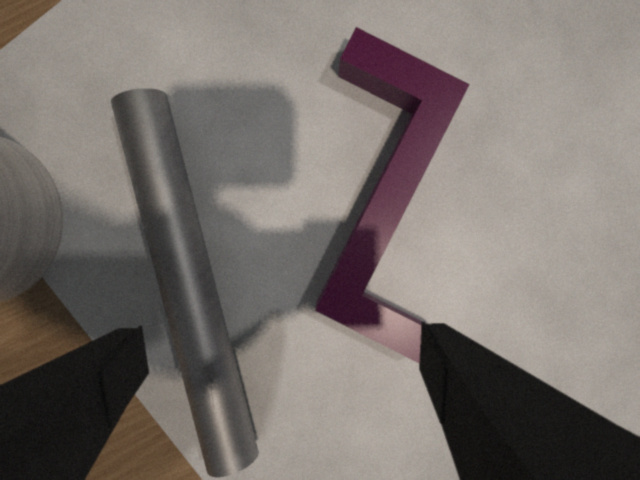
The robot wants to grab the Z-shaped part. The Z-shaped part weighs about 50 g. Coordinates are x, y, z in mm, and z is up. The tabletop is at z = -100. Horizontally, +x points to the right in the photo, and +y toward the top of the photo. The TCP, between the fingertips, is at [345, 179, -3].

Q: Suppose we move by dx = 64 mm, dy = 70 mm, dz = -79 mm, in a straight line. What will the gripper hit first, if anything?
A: Nothing
